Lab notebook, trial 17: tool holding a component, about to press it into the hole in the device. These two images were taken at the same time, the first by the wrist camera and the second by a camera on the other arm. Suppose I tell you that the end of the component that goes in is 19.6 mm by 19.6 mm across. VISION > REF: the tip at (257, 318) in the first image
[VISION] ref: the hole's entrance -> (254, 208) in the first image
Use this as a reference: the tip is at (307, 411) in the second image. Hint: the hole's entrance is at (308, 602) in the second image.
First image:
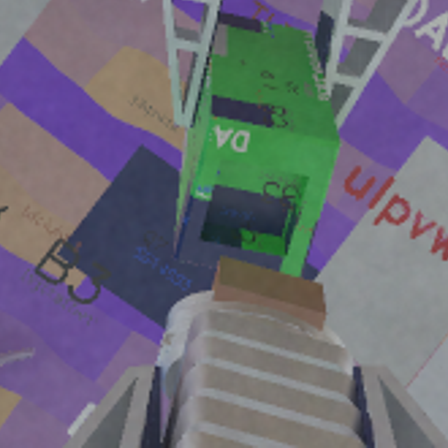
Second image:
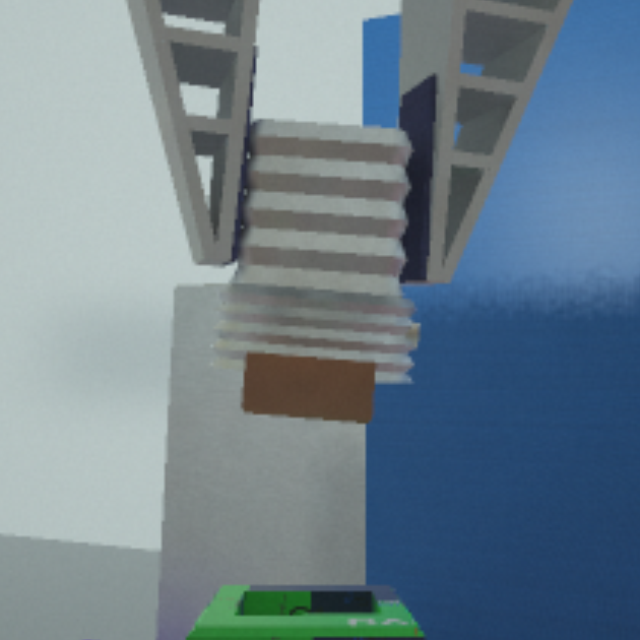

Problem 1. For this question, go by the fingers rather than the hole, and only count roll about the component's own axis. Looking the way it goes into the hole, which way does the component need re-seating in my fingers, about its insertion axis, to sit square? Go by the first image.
Counterclockwise

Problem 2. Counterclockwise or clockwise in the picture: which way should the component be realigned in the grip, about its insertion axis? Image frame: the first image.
counterclockwise
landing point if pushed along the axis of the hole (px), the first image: (251, 215)

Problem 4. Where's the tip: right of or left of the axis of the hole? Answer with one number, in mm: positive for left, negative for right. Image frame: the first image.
+0.6
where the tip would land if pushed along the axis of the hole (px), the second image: (308, 599)
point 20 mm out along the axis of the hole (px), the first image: (258, 279)

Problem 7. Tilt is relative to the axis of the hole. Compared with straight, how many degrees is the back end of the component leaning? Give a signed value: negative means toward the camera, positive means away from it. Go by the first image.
-9.8°

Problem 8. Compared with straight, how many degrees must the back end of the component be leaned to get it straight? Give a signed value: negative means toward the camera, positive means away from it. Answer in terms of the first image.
+9.8°
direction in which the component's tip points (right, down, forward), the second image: [-0.08, 0.98, -0.17]
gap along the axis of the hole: 27.2 mm
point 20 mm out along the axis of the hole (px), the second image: (307, 459)
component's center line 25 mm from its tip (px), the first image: (257, 432)

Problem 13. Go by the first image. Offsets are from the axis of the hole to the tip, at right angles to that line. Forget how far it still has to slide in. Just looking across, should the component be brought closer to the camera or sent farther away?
closer
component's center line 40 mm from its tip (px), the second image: (326, 168)

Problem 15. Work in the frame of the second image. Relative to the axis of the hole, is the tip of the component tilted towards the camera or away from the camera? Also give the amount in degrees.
away, 8.7°

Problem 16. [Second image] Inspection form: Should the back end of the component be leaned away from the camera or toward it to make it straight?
The back end should be leaned 8.7° away from the camera.
